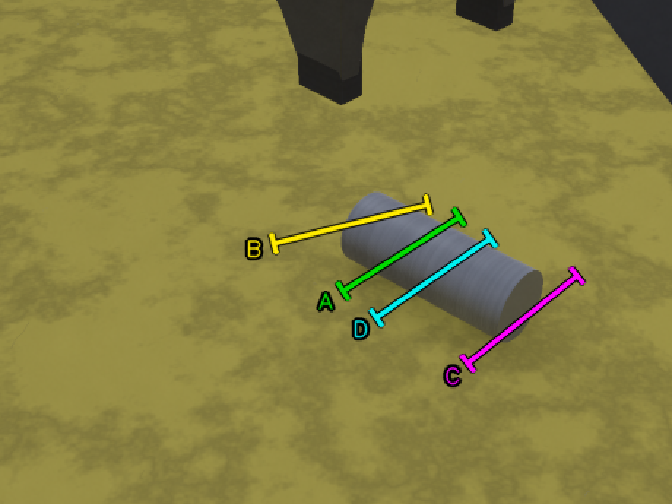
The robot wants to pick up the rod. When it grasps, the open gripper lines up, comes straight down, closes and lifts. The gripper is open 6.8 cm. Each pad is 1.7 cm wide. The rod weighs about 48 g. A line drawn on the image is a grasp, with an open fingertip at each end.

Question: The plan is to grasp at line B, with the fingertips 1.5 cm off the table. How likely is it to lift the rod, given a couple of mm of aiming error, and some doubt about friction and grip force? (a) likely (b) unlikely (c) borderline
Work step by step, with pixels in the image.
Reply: Open fingertips: (273, 243) and (427, 204)
Way in: clear.
The fingers overlap it by 1.5 cm from their tips.
They meet a corner or a slope.
That's too steep for friction to hold.
Answer: b
